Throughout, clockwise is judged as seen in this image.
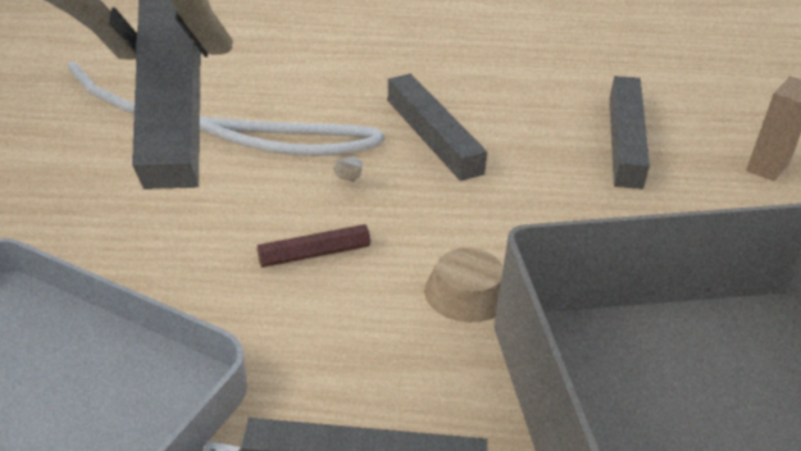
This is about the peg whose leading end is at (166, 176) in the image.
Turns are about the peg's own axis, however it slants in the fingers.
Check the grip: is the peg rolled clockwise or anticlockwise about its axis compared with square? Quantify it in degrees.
Clockwise, 15 degrees
